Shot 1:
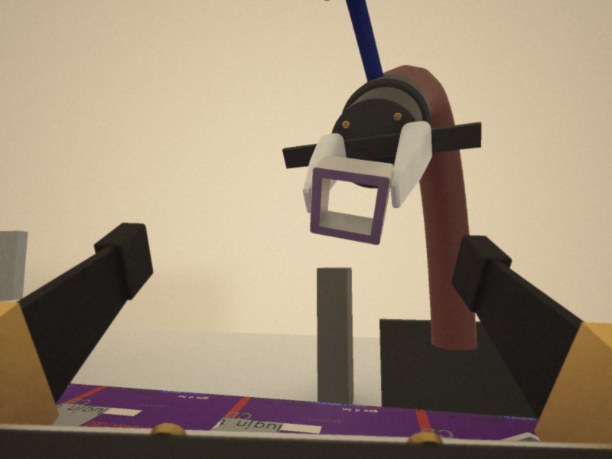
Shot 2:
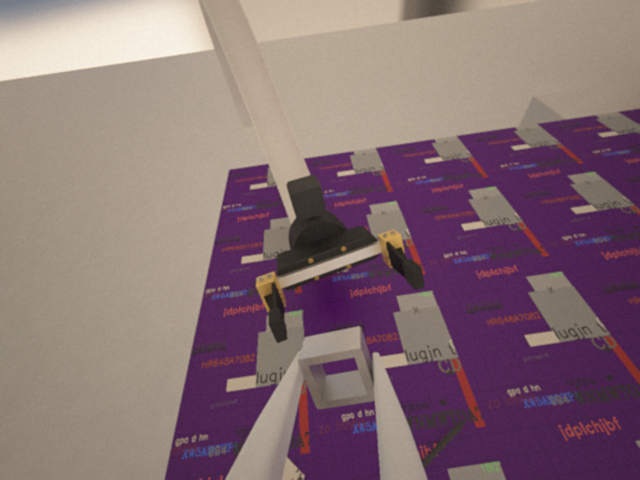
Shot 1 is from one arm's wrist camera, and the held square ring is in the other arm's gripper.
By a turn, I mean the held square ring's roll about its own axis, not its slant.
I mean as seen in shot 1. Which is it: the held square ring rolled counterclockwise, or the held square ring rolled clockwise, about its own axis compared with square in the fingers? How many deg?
14° clockwise
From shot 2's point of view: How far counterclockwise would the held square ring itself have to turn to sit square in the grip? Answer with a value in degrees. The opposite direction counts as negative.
-14
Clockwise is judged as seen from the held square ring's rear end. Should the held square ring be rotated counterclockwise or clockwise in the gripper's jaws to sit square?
Clockwise
